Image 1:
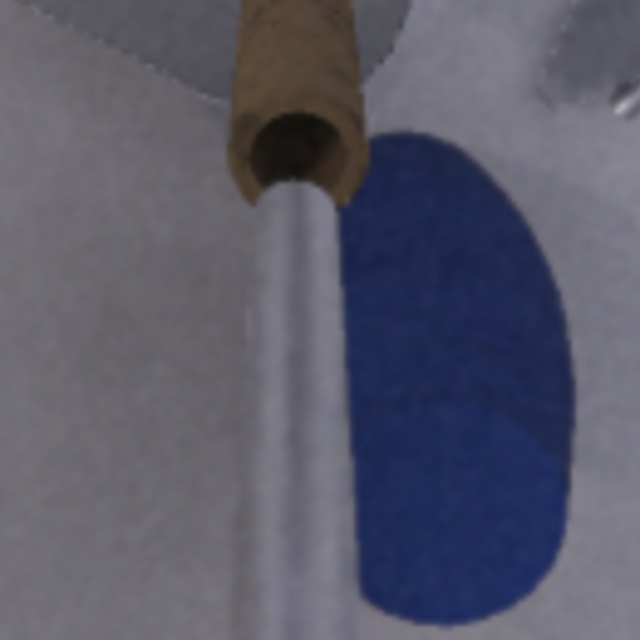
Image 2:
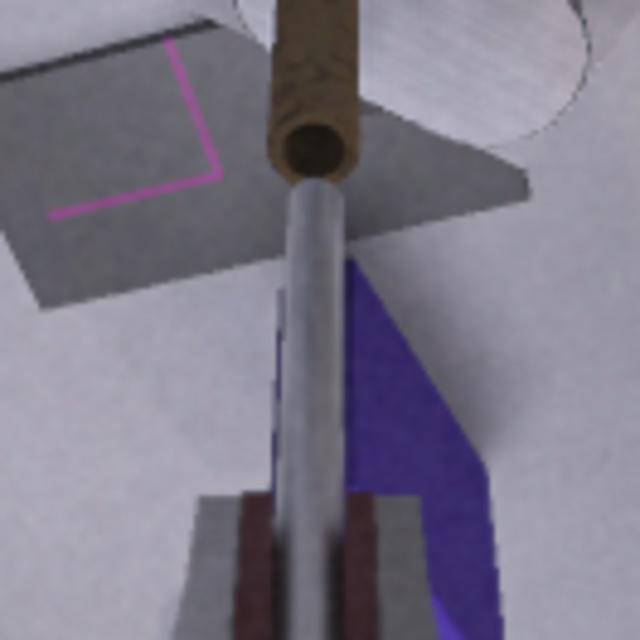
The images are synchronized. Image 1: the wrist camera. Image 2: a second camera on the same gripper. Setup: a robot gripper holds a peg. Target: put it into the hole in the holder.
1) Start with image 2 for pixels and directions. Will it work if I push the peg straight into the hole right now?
Yes. It's lined up and straight, so slide it straight in.
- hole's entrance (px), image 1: [298, 157]
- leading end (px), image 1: [294, 220]
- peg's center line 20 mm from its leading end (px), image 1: [294, 429]
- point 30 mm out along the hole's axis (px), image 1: [301, 447]
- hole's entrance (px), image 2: [313, 150]
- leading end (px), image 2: [315, 201]
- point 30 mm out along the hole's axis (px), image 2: [308, 352]
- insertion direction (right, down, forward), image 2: [0.00, -0.68, 0.74]
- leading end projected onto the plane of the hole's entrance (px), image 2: [316, 150]
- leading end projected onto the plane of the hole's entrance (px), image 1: [294, 157]
